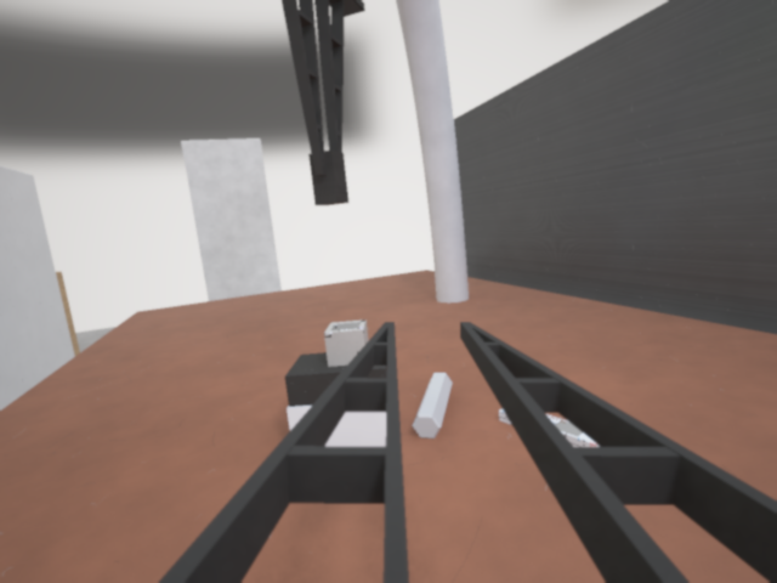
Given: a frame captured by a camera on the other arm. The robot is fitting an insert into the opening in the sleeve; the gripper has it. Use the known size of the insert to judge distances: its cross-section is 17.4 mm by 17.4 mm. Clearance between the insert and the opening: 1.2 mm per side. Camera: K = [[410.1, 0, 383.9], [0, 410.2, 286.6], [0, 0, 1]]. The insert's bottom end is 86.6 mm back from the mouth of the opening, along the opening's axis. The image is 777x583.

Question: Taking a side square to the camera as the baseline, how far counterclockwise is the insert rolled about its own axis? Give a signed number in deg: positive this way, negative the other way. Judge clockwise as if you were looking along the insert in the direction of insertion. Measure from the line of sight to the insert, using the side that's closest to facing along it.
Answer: -30

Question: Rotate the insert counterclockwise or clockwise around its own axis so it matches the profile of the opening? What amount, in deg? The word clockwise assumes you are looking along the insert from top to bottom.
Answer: 21° counterclockwise

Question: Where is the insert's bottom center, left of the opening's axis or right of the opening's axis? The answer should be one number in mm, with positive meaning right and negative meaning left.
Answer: 0.5

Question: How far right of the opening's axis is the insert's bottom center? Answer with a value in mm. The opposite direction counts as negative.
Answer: 0.5

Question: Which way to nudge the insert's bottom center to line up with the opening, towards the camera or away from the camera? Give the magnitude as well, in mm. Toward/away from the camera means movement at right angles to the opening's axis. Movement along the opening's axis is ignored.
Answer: Hard to tell from this view: probably between 7.0 mm towards and 8.0 mm away. I'd look again from closer, or from another side.
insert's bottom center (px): [332, 204]
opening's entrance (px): [345, 325]
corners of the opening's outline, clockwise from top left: [334, 323], [360, 321], [358, 328], [330, 330]
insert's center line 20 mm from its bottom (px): [328, 174]
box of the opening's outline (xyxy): [330, 321, 360, 330]
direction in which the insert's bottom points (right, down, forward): [0.10, 0.98, 0.16]
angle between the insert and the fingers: 2°
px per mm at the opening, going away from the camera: 0.3
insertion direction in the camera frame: [0.10, 0.98, 0.16]
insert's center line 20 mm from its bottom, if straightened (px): [328, 174]
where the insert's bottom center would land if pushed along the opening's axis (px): [346, 325]
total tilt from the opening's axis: 0°
